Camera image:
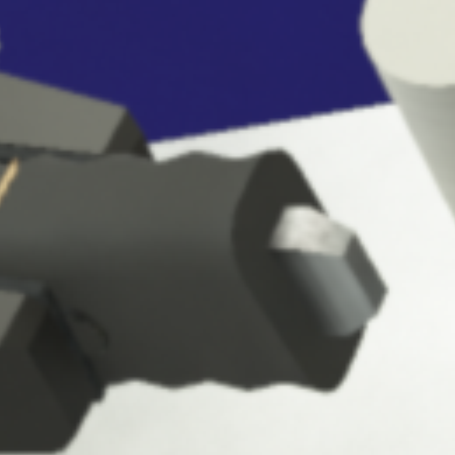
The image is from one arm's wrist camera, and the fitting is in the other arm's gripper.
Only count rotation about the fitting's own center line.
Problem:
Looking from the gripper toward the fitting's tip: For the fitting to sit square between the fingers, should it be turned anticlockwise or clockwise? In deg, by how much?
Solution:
0°
